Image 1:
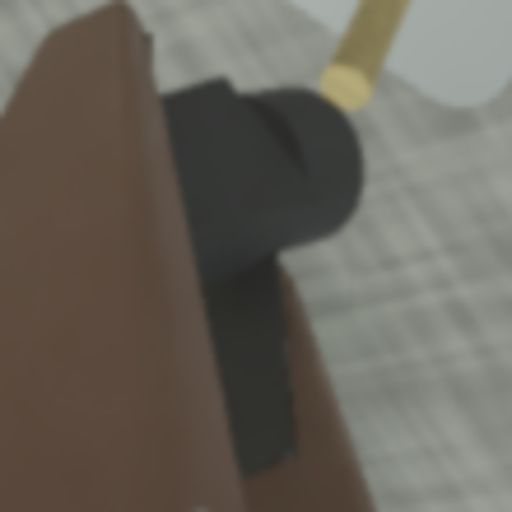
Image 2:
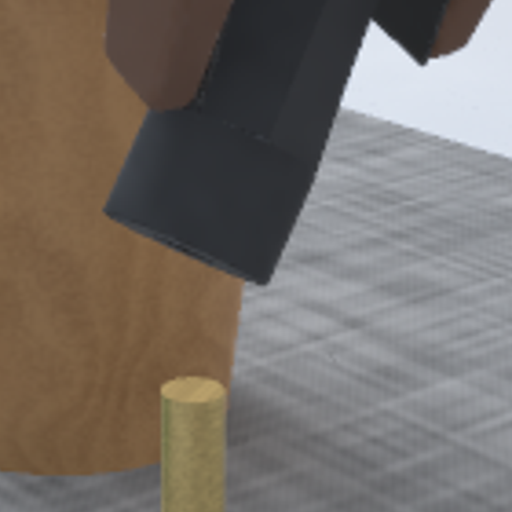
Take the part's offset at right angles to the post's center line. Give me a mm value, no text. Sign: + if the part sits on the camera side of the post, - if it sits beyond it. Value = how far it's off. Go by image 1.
-1.1
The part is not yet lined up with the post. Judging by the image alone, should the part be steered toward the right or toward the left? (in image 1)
Toward the right
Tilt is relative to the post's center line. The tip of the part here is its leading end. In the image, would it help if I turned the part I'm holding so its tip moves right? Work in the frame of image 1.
No
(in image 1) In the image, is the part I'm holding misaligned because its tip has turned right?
Yes
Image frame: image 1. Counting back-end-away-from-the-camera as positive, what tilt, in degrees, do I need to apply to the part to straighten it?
21.1 degrees
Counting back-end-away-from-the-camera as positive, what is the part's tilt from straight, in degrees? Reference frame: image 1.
-21.1 degrees
